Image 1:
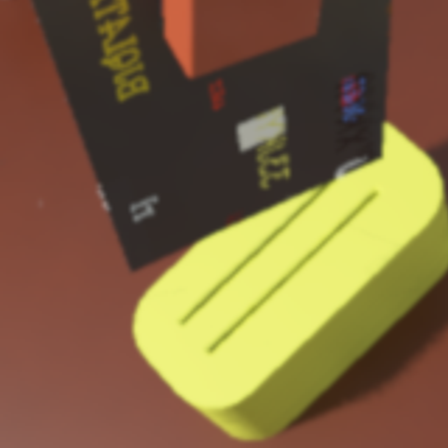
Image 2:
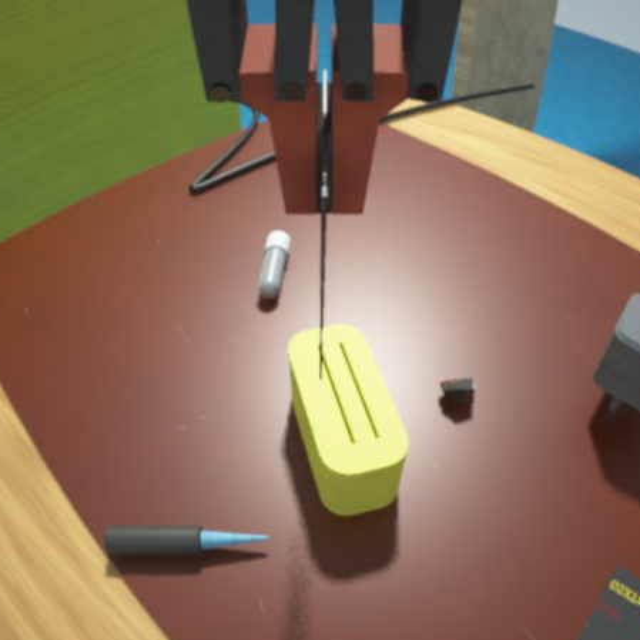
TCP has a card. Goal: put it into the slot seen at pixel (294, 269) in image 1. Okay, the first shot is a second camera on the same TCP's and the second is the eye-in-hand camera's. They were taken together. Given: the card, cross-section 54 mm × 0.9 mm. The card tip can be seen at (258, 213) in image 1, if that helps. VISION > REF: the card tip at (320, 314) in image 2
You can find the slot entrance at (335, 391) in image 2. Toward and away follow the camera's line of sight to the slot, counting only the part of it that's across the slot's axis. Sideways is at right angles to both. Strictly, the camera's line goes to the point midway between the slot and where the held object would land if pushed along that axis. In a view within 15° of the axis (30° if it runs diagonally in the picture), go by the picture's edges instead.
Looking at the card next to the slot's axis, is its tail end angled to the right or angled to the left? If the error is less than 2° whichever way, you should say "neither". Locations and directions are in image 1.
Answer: Right
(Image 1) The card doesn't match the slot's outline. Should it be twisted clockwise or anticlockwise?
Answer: anticlockwise
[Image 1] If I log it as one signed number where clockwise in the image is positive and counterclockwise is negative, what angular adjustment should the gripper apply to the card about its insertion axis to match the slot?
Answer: -15°
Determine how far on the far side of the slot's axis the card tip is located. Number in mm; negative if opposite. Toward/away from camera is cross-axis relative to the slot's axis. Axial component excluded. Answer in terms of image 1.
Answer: -5.9
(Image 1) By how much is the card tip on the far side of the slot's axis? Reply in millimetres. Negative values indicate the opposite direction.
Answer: -5.9
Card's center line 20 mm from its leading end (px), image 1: (251, 157)
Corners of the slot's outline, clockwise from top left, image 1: (210, 346), (373, 191), (376, 194), (213, 350)
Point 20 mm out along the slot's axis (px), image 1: (274, 238)
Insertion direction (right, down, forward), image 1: [0.27, 0.31, 0.91]
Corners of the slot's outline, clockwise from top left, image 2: (318, 348), (321, 348), (354, 440), (351, 441)
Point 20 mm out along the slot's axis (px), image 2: (336, 360)
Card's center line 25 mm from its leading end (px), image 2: (321, 272)
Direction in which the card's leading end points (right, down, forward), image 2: [-0.02, 0.52, 0.85]
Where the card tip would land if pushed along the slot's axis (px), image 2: (321, 391)
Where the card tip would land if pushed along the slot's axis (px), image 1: (306, 290)
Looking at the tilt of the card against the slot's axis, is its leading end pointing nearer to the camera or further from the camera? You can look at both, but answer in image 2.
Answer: Further
